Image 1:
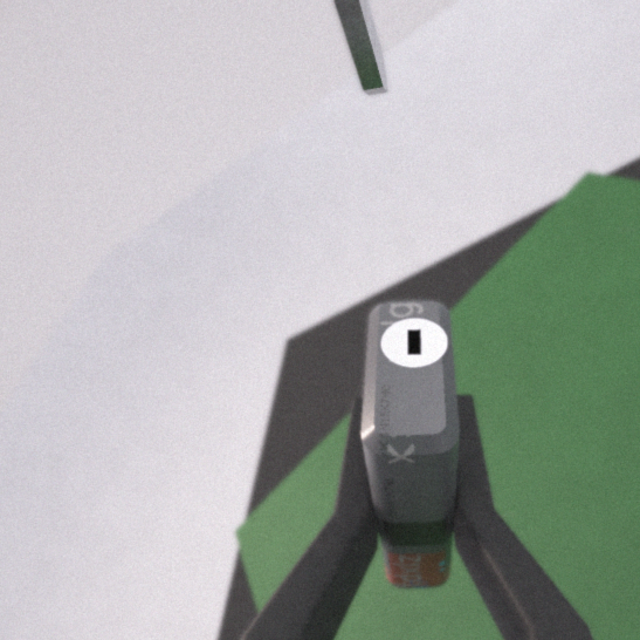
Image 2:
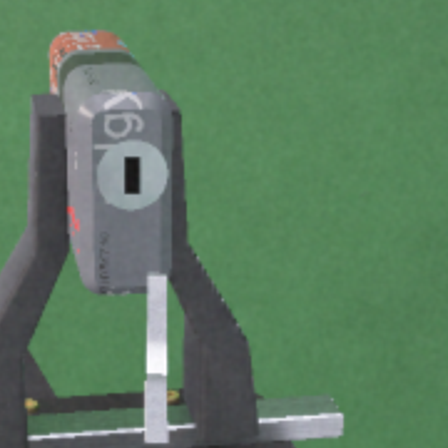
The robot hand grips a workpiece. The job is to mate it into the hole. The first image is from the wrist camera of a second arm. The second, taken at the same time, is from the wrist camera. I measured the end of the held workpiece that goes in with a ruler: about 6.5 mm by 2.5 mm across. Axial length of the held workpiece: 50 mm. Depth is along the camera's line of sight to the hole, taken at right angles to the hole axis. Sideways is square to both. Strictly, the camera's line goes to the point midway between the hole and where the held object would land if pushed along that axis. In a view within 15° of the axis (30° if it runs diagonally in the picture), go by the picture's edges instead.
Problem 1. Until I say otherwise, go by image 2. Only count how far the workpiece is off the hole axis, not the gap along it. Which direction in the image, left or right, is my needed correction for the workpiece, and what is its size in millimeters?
Right, 3.2 mm
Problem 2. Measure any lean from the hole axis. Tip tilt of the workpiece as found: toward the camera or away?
As found, the tip is tilted 16.5° toward the camera.
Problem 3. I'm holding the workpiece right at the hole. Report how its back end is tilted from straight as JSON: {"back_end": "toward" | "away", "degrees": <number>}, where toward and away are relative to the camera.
{"back_end": "away", "degrees": 16.5}
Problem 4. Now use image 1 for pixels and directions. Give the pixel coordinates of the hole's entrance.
[414, 342]
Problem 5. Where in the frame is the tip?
[378, 88]
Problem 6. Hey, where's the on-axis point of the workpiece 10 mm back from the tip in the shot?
[356, 13]
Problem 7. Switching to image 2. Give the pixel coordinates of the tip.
[156, 278]
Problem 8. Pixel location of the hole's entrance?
[132, 175]
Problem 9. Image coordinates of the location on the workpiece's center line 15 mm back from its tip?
[156, 358]
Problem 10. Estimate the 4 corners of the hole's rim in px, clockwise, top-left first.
[124, 156], [140, 156], [140, 193], [124, 194]
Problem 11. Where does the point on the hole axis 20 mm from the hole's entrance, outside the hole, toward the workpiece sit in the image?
[150, 211]
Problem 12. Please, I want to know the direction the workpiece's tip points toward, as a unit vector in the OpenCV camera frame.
[0.01, -0.72, 0.69]
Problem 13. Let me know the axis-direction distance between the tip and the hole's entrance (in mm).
46.8
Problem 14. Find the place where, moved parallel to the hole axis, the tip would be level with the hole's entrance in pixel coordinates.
[114, 180]
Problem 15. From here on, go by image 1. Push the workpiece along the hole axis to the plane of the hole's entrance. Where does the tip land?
[397, 345]
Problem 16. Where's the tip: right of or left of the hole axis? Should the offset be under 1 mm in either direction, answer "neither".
Left
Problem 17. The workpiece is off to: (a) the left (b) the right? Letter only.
a
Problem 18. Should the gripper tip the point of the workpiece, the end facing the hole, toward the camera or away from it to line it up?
Toward the camera
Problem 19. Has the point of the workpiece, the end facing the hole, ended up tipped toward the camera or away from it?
Away from it
